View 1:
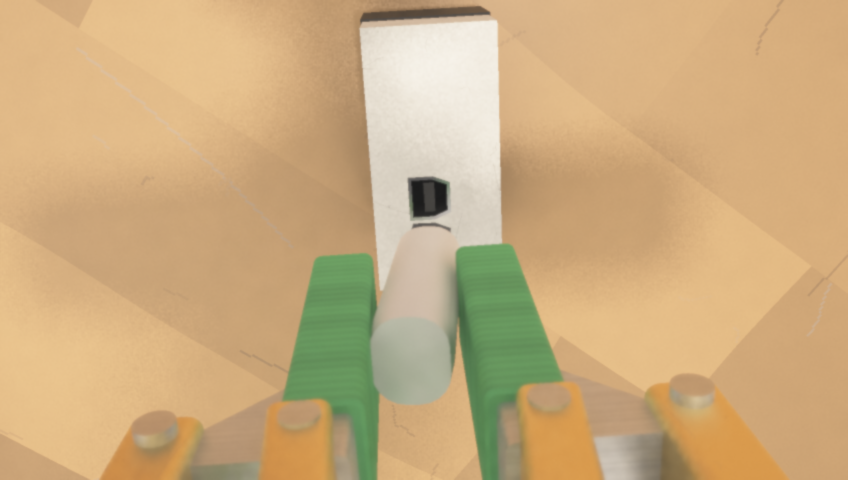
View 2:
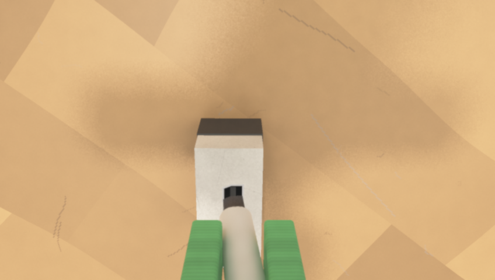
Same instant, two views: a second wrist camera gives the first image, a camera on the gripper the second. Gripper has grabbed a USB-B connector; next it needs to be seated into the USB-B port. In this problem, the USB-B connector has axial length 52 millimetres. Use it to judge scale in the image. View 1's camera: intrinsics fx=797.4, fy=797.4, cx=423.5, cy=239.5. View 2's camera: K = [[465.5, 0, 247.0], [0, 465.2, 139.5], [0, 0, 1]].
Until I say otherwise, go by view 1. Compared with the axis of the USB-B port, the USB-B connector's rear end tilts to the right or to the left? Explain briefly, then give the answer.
Tip at (433, 242)
50 mm back along its center line: (412, 353)
If it were straight, that would be at (450, 366)
The difference has a component of 35.7 px to the left
At about 7.34 px/mm, that's 35.7 / 7.34 = 4.9 mm
Its rear end leans asin(4.9 / 50) = 6° that way, so its tip points to the right
Answer: left
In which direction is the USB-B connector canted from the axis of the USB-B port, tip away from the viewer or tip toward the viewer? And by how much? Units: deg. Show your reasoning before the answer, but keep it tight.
Tip at (433, 242)
50 mm back along its center line: (412, 353)
If it were straight, that would be at (450, 366)
The difference has a component of 17.0 px toward the viewer
At about 6.53 px/mm, that's 17.0 / 6.53 = 2.6 mm
Its rear end leans asin(2.6 / 50) = 3° that way, so its tip points away from the viewer
Answer: 3° away
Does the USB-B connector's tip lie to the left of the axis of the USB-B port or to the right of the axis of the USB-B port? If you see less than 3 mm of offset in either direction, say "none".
none
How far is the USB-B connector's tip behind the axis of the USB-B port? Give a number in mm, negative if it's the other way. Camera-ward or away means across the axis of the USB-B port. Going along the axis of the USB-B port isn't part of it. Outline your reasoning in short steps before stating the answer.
View 1: tip at (433, 242), USB-B port at (429, 198)
View 2: tip at (232, 205), USB-B port at (232, 194)
Let g be the gap along the axis, d the offset away from view 1's camera, and s the offset to the right in view 1
s ≈ -0.6 mm
In view 1 it looks 8.5 mm out along the axis: 0.29 g + 0.96 d + 0.01 s = 8.5
In view 2 it looks 3.8 mm out along the axis: 0.46 g - 0.88 d + 0.11 s = 3.8
Solving: g = 16.1 mm, d = 4.0 mm
Answer: 4.0
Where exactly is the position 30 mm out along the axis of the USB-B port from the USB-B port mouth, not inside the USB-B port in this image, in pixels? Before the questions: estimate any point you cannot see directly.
(436, 247)
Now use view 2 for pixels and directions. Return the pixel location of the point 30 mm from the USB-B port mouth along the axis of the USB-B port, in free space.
(231, 234)
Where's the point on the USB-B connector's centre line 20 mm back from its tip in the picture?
(237, 235)
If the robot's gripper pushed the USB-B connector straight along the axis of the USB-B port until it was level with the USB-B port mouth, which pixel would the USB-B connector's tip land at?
(233, 185)
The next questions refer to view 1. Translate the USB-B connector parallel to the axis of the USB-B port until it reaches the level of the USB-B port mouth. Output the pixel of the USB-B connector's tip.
(429, 216)
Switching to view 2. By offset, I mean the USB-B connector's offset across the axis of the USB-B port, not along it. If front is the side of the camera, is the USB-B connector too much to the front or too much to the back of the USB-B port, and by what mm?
Too much to the front, 4.1 mm.
